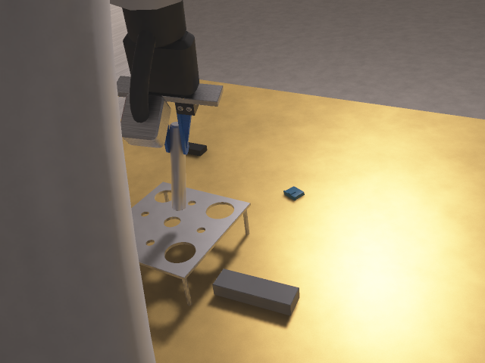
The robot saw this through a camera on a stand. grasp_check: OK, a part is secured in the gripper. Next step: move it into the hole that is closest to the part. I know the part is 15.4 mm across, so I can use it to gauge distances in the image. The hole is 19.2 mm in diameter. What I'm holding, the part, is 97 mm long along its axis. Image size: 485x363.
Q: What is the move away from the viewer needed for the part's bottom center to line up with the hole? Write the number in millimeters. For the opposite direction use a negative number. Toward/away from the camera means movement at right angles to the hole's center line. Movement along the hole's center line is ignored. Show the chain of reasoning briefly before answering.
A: Bottom at (179, 208), hole at (172, 221)
Gap along the axis ≈ 21.8 mm
Pushed straight in, it lands at (182, 224)
Its miss has a component of 4.4 px toward the viewer
Scale that way ≈ 0.53 px/mm
Offset = 4.4 / 0.53 = 8.3 mm
Answer: 8.3
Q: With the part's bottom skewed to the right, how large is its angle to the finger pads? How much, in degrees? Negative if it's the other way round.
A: 0
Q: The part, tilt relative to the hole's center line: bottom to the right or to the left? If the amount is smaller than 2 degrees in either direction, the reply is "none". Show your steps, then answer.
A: Bottom at (179, 208)
50 mm back along its center line: (178, 166)
If it were straight, that would be at (170, 168)
The difference has a component of 7.6 px to the right
At about 0.98 px/mm, that's 7.6 / 0.98 = 7.8 mm
Its upper end leans asin(7.8 / 50) = 9° that way, so its bottom points to the left
Answer: Left
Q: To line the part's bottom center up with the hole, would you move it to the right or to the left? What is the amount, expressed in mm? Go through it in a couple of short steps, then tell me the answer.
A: Bottom at (179, 208), hole at (172, 221)
Gap along the axis ≈ 21.8 mm
Pushed straight in, it lands at (182, 224)
Its miss has a component of 9.6 px to the right
Scale that way ≈ 0.91 px/mm
Offset = 9.6 / 0.91 = 10.5 mm
Answer: Left, 10.5 mm
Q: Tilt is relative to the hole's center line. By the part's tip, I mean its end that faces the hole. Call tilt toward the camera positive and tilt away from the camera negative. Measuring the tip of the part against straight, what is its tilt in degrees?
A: +3°
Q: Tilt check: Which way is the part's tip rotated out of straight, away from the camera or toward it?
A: The tip is rotated 3° toward the camera.
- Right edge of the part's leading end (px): (184, 207)
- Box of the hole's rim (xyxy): [163, 216, 180, 227]
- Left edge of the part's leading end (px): (173, 208)
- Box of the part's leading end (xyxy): [173, 205, 184, 211]
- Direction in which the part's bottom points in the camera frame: [-0.04, 0.88, 0.46]
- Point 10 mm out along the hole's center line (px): (170, 214)
